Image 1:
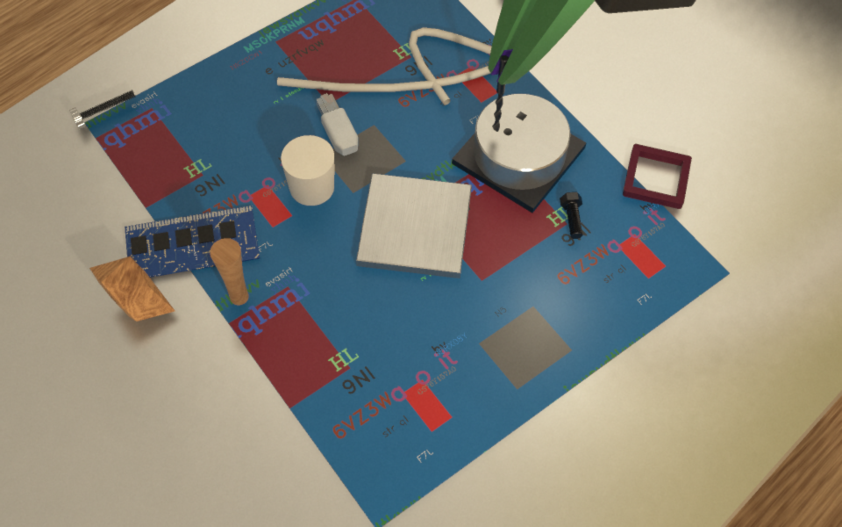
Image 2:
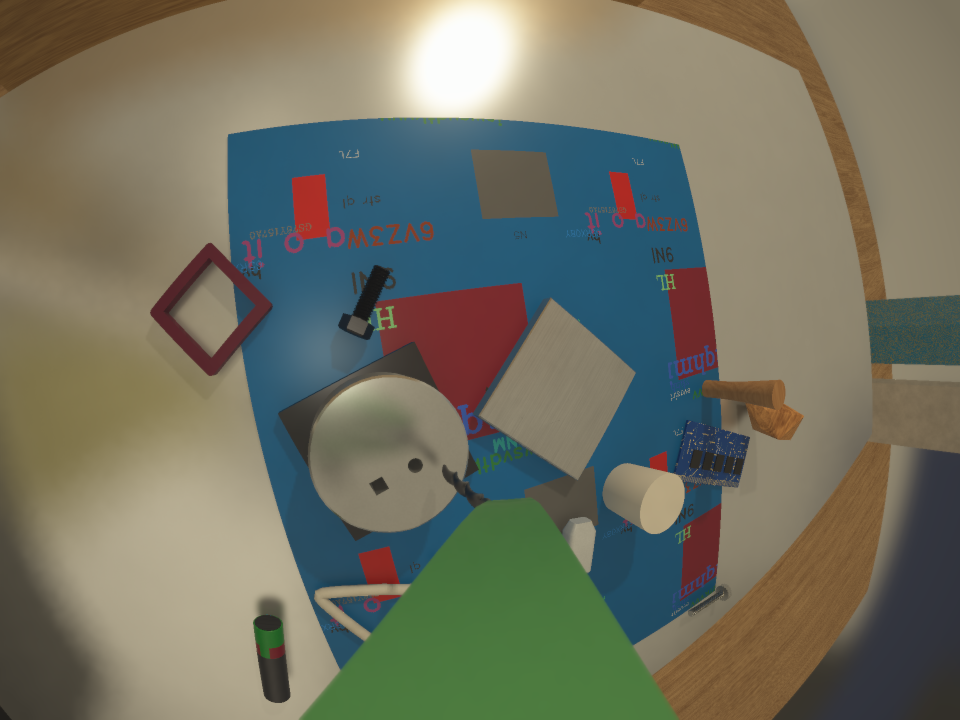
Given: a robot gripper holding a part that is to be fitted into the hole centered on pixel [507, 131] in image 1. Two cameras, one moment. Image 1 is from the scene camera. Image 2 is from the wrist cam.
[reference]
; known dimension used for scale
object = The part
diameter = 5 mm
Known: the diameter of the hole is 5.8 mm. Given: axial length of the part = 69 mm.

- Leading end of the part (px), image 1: [495, 129]
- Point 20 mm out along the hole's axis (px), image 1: [510, 113]
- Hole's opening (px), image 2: [415, 465]
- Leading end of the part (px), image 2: [445, 470]
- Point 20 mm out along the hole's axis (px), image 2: [428, 480]
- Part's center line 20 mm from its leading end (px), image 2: [463, 486]
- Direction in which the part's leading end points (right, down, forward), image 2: [-0.36, -0.01, 0.93]
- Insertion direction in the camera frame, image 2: [-0.36, -0.01, 0.93]
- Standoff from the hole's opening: 7.9 mm
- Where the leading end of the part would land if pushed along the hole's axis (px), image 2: [439, 465]
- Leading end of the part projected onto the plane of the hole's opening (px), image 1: [494, 136]

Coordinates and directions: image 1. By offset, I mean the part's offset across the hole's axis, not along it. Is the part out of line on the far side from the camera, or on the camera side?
On the camera side, 5.0 mm.

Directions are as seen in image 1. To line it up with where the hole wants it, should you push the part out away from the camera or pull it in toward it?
Push out

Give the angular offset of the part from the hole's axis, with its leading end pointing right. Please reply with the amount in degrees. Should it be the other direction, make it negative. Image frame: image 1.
0

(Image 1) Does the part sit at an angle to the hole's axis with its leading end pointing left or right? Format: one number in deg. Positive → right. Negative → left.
0
